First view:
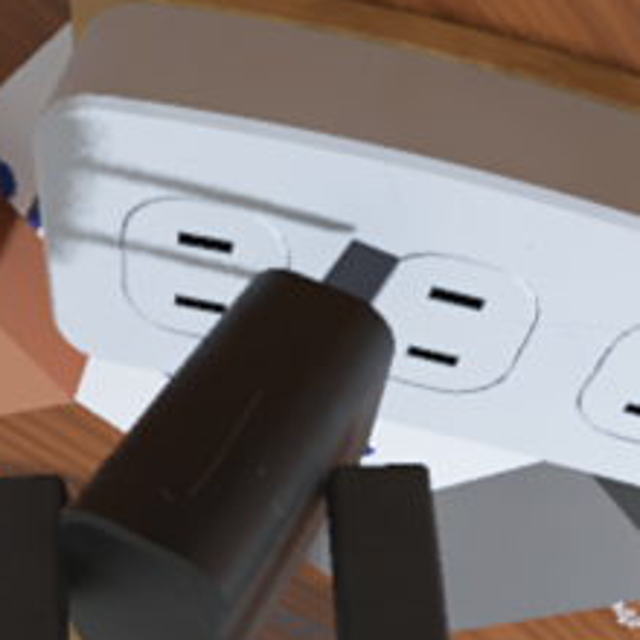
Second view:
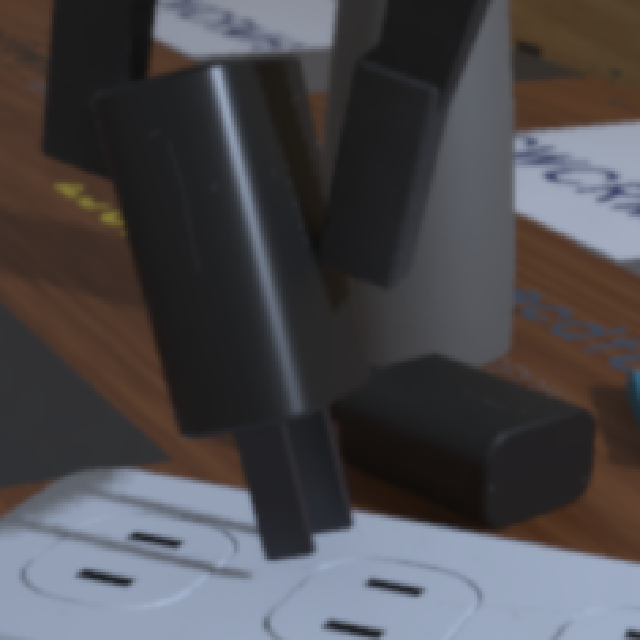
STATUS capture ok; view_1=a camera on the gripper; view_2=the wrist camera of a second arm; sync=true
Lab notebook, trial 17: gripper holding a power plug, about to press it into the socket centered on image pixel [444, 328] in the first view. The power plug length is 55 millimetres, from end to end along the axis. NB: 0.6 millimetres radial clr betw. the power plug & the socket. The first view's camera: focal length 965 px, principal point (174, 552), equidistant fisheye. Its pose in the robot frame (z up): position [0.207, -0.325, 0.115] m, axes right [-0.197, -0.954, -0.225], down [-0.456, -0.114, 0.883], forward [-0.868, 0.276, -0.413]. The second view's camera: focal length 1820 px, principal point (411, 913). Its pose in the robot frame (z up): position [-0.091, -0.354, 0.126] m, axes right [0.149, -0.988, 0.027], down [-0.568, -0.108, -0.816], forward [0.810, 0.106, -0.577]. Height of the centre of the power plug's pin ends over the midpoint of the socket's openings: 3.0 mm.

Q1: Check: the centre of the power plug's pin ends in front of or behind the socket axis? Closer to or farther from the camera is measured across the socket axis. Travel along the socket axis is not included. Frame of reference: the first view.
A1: in front
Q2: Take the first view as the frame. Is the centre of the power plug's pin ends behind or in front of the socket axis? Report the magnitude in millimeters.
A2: 9 mm in front
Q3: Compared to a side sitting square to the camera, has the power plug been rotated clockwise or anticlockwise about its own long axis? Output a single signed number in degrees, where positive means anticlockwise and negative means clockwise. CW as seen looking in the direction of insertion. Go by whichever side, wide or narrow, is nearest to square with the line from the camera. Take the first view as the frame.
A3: 16.1
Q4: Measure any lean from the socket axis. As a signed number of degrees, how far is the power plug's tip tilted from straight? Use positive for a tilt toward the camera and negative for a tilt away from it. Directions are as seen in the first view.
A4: -9.2°
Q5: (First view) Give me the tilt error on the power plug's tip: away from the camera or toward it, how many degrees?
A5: Away from the camera, 9.2°
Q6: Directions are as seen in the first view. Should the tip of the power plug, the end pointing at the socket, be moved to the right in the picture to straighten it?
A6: No
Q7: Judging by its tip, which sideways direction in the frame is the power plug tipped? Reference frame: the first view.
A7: Right
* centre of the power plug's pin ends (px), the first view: (368, 288)
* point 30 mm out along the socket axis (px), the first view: (423, 523)
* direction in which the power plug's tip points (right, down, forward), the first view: [0.51, -0.72, 0.47]
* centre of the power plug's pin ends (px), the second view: (311, 544)
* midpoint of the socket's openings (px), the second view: (374, 608)
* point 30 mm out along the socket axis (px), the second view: (378, 360)
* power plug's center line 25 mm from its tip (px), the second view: (261, 339)
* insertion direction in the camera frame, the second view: [-0.03, 0.82, 0.58]
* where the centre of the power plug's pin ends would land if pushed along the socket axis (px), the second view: (311, 566)
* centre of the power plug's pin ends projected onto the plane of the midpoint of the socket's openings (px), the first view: (370, 271)
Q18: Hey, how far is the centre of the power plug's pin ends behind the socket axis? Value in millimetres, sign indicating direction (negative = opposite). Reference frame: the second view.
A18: 12
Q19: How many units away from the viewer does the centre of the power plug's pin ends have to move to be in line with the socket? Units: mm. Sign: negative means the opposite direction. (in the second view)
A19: -12
